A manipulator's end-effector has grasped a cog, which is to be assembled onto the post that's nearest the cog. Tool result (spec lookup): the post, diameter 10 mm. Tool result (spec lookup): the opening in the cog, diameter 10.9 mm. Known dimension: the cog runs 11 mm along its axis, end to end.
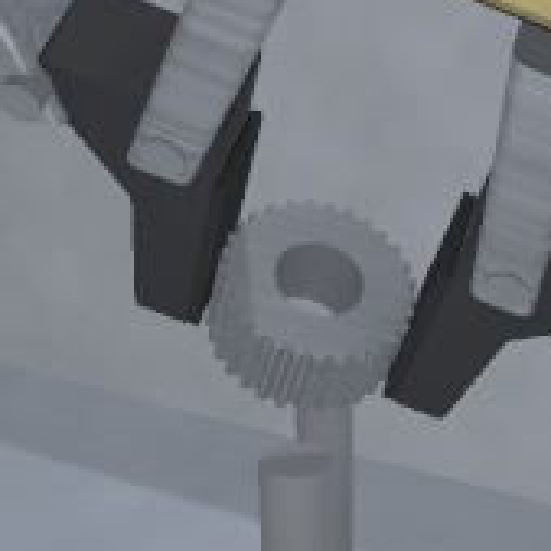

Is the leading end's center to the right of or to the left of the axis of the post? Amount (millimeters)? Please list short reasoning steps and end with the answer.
Leading end at (301, 332), post at (295, 460)
Gap along the axis ≈ 16.0 mm
Pushed straight on, it lands at (303, 446)
Its miss has a component of 8.7 px right
Scale that way ≈ 7.59 px/mm
Offset = 8.7 / 7.59 = 1.1 mm
So: 1.1 mm right

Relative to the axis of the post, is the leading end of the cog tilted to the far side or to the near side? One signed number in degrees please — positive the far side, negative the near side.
32

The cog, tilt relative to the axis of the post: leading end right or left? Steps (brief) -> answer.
Leading end at (301, 332)
10 mm back along its center line: (318, 281)
If it were straight, that would be at (300, 254)
The difference has a component of 17.9 px right
At about 8.29 px/mm, that's 17.9 / 8.29 = 2.2 mm
Its back end leans asin(2.2 / 10) = 13° that way, so its leading end points left
So: Left

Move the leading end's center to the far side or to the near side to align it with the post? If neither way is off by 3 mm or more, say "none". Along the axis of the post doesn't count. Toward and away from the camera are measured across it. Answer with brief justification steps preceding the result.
Leading end at (301, 332), post at (295, 460)
Gap along the axis ≈ 16.0 mm
Pushed straight on, it lands at (303, 446)
Its miss has a component of 12.9 px to the far side
Scale that way ≈ 3.34 px/mm
Offset = 12.9 / 3.34 = 3.9 mm
So: Near side
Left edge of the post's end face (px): (257, 460)
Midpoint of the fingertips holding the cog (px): (304, 322)
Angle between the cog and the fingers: 0 degrees
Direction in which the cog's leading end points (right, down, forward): [-0.21, 0.44, 0.87]
